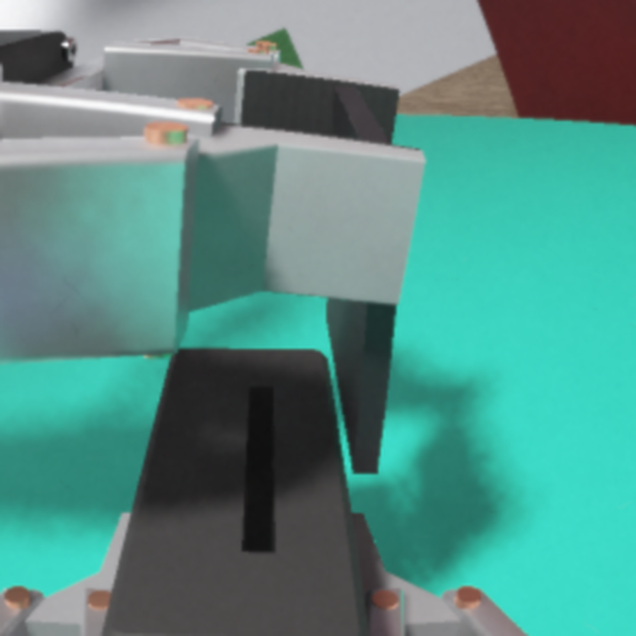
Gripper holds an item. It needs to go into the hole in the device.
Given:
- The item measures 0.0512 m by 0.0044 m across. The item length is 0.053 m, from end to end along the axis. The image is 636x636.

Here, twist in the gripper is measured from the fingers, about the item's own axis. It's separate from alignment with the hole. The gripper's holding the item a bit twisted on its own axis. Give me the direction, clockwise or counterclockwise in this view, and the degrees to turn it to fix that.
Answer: Clockwise, 8°
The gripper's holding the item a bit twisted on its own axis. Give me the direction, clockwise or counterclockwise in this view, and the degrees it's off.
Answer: Counterclockwise, 8°
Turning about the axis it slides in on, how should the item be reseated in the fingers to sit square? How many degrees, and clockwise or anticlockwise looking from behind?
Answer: 8 degrees clockwise
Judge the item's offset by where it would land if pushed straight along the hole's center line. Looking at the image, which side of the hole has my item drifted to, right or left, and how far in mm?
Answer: Right, 15.8 mm
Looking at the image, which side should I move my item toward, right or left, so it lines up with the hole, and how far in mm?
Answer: Left, 15.8 mm
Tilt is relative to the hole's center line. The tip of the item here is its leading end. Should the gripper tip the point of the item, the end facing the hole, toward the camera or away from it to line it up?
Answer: Toward the camera
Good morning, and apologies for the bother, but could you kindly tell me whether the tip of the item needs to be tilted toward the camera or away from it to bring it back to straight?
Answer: Toward
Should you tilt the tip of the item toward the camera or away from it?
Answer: toward
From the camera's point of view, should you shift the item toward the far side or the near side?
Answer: The near side
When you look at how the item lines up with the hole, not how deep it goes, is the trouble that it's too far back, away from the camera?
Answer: Yes
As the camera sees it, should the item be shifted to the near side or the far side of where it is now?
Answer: the near side
